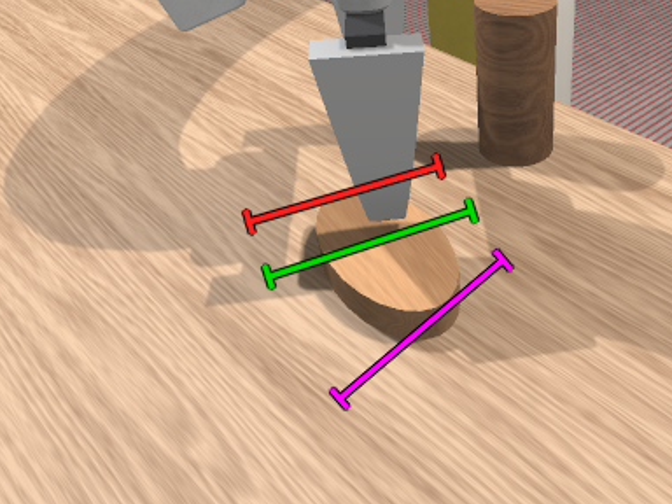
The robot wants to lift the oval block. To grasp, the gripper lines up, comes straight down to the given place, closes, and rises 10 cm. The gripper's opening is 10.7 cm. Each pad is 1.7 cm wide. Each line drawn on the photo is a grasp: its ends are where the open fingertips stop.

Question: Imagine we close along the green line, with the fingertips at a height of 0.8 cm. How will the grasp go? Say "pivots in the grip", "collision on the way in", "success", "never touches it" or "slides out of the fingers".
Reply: success
